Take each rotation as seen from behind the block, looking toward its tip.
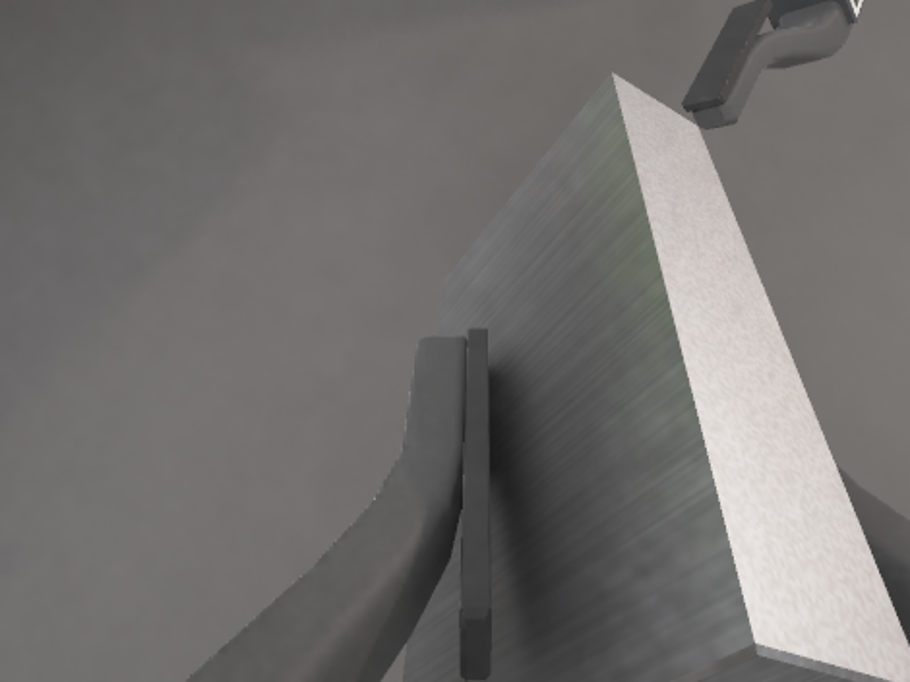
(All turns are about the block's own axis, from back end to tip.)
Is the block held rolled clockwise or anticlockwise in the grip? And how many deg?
clockwise, 31.1°
